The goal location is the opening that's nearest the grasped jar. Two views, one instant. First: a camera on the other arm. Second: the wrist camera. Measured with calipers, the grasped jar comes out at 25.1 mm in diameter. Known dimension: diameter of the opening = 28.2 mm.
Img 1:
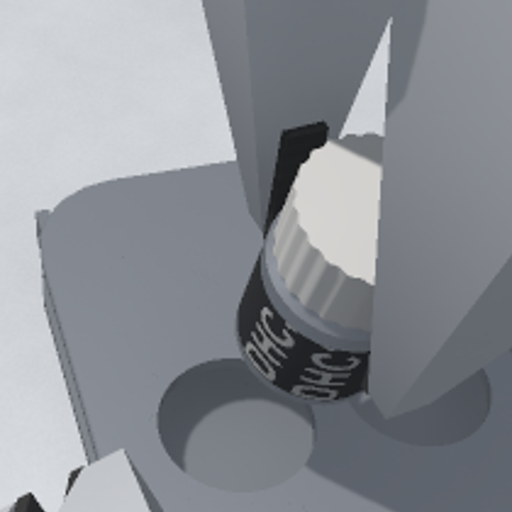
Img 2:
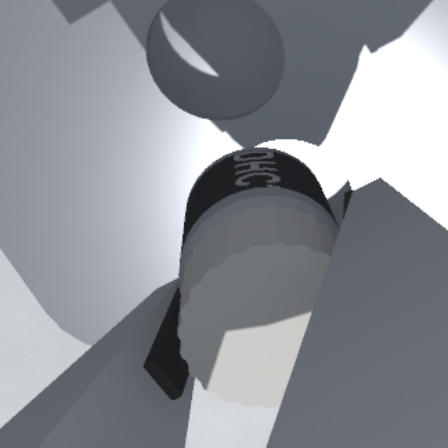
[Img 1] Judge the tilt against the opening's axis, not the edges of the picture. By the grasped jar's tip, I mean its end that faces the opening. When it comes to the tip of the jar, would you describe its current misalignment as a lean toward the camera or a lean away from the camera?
Away
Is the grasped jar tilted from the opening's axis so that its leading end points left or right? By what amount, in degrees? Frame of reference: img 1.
7° left
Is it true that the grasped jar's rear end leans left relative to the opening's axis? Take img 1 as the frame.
No
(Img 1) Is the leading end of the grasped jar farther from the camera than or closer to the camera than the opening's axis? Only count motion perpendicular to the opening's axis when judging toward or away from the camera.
Farther
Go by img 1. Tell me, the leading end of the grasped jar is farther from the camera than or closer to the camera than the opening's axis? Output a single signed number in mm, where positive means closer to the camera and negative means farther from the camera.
-5
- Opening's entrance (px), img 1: (236, 421)
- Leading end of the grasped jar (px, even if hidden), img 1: (308, 338)
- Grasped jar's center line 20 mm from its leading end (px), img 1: (342, 278)
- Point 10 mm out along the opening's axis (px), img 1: (243, 388)
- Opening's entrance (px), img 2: (288, 198)
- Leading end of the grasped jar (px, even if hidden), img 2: (256, 208)
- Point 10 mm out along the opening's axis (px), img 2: (283, 221)
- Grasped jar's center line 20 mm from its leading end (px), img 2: (263, 258)
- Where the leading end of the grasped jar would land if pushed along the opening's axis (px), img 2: (271, 159)
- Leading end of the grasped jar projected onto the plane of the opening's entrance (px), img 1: (289, 412)
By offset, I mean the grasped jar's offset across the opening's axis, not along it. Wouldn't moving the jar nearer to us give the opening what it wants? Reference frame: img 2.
No
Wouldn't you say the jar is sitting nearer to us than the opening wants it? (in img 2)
Yes
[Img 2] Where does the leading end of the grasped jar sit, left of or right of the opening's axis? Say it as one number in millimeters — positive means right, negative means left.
-6
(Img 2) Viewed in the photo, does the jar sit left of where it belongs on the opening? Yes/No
Yes
